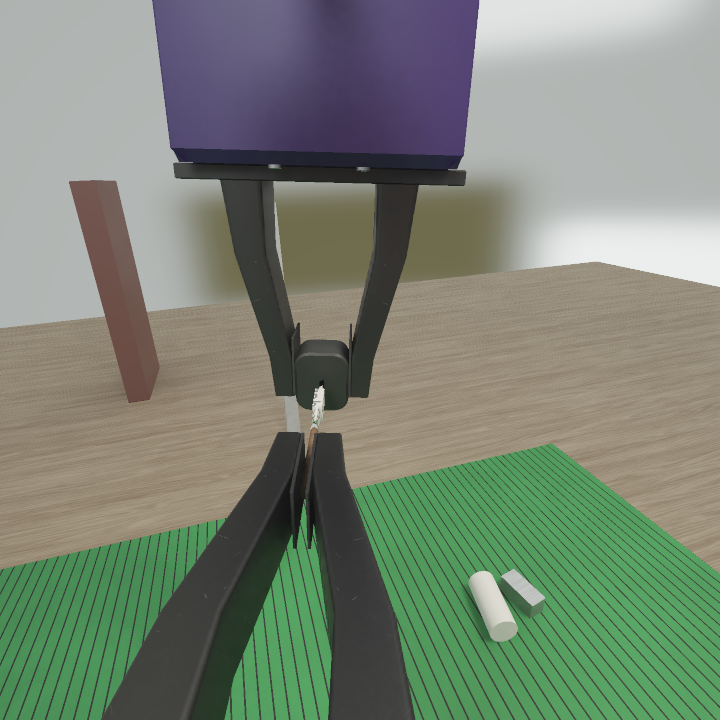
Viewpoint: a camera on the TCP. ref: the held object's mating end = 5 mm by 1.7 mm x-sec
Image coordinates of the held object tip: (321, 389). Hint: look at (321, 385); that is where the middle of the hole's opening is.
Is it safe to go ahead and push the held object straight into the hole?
Yes. It's lined up and straight, so push it straight in.
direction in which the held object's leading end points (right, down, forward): [0.00, -0.45, 0.89]
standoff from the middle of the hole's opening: 4.5 mm
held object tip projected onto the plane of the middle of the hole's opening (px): (321, 385)
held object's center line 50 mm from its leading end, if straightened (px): (310, 458)
